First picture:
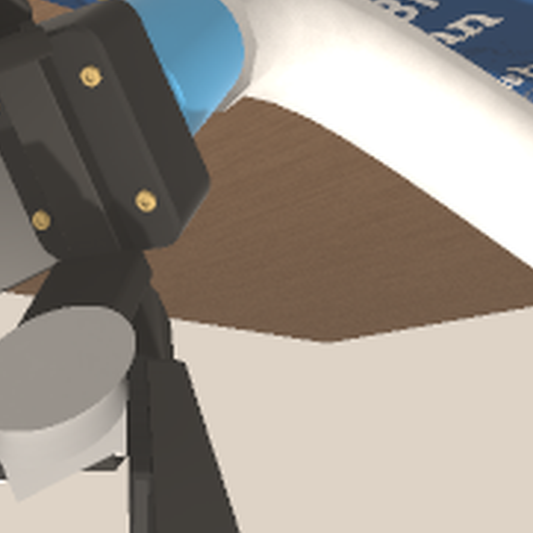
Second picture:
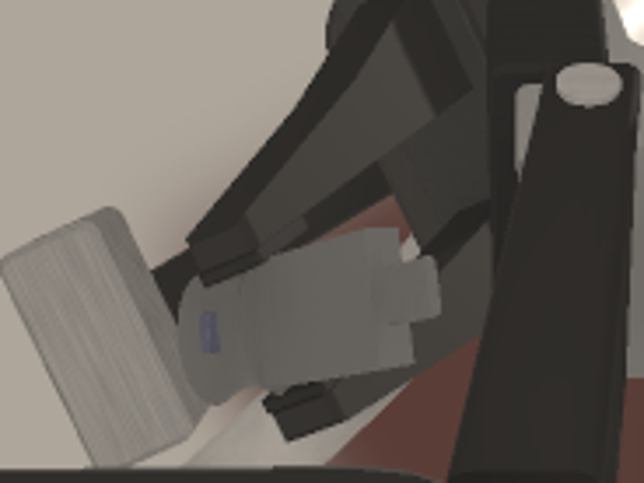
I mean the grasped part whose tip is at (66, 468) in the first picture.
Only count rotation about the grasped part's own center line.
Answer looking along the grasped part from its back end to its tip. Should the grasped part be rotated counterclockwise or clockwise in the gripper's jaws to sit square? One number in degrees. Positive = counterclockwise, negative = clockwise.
-24
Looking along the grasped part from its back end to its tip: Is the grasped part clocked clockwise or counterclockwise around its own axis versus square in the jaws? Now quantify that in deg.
Counterclockwise, 24°
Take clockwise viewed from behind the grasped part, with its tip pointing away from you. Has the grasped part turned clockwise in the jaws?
No
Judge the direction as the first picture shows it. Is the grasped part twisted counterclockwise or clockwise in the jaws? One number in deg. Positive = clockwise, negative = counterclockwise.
-24
